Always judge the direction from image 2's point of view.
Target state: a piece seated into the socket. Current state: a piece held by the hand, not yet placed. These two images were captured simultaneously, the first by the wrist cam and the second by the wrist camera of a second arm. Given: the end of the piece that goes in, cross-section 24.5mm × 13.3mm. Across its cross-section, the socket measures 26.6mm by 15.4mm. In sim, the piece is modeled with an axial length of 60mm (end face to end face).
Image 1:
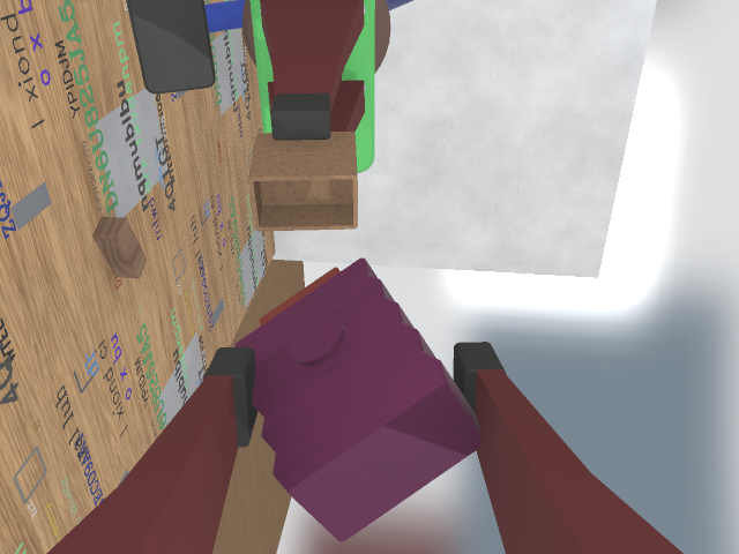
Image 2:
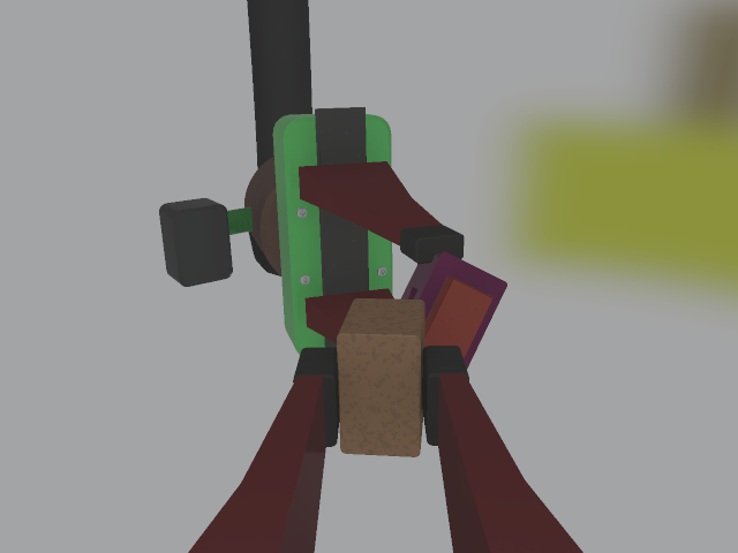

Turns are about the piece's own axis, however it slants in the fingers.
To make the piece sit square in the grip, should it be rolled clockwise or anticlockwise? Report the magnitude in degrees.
anticlockwise, 29°
